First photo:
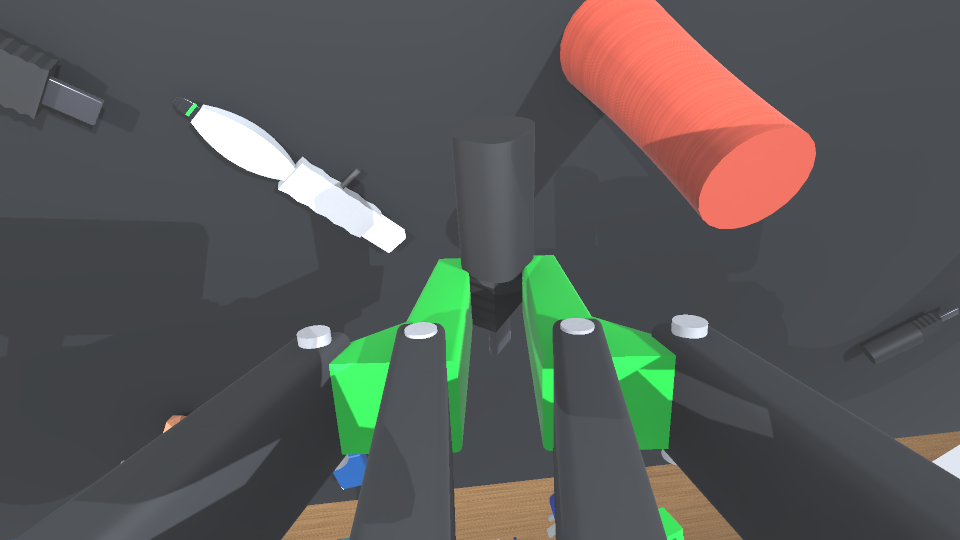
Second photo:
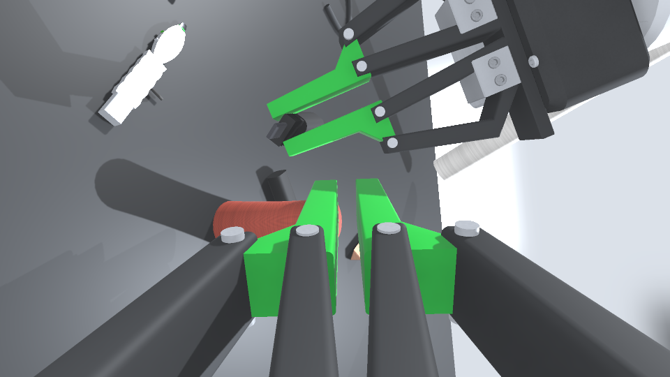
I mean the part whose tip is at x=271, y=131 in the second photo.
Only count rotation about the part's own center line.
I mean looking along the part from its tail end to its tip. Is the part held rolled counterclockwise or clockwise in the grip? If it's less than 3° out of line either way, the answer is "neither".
Clockwise
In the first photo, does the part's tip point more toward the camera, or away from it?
Away
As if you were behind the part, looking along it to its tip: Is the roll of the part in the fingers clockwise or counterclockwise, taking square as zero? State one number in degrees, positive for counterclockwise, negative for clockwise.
-30
